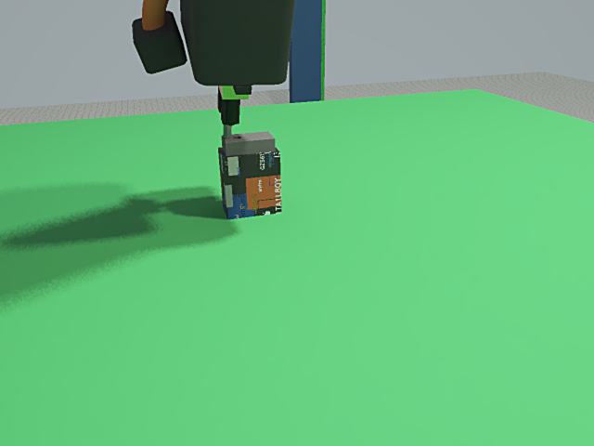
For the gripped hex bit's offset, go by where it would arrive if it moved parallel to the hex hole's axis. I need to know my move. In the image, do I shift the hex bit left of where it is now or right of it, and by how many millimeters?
Right of it, 7.1 mm
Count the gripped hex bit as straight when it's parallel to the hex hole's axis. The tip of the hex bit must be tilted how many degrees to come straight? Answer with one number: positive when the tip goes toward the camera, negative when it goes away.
+19°
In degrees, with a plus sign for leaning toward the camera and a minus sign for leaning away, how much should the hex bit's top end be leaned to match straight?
-19°
